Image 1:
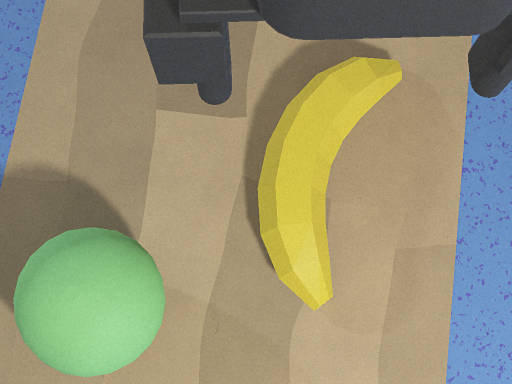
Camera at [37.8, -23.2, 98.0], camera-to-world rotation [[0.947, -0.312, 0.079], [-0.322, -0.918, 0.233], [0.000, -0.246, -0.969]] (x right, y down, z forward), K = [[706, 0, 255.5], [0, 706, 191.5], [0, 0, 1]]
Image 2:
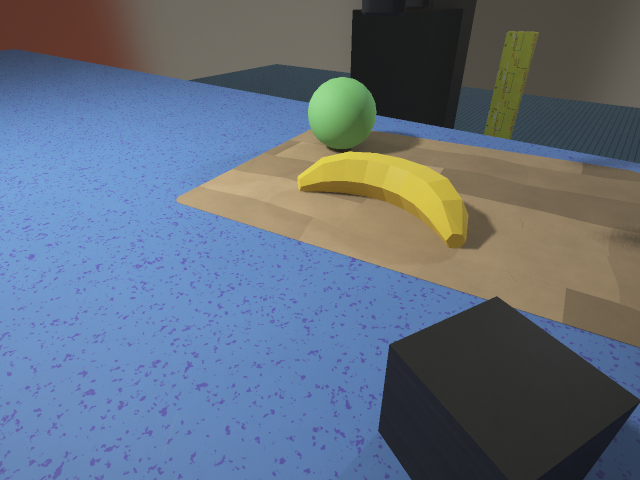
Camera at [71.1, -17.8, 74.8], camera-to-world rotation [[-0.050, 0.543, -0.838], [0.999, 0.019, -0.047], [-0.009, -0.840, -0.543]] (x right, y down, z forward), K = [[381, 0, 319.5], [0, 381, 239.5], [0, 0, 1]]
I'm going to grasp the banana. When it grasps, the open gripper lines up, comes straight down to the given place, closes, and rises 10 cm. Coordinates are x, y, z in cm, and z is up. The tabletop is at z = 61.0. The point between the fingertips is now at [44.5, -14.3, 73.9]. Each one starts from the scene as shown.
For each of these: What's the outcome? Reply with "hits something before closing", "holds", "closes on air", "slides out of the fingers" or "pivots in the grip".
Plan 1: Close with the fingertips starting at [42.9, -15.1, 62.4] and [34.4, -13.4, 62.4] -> hits something before closing
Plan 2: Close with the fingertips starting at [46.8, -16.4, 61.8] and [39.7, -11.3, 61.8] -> holds
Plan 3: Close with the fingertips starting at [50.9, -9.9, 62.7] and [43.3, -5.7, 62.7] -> slides out of the fingers
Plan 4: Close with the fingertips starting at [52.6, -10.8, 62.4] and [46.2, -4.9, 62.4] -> closes on air
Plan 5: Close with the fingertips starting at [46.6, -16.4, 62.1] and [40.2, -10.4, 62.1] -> holds
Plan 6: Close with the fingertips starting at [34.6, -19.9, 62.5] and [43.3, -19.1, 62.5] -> hits something before closing
